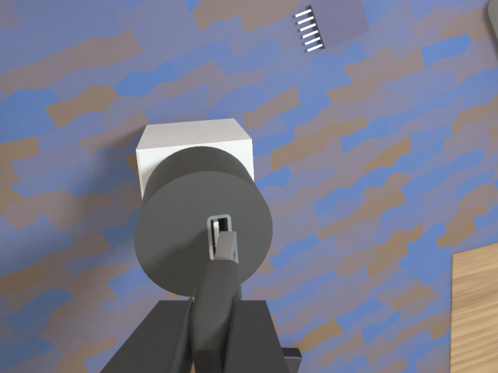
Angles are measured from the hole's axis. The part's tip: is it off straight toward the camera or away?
Toward, by 11°.
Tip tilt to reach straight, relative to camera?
11° away from the camera.
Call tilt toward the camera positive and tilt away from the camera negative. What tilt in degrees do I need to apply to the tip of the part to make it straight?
-11°
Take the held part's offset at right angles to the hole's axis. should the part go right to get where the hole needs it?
no
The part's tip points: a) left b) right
b
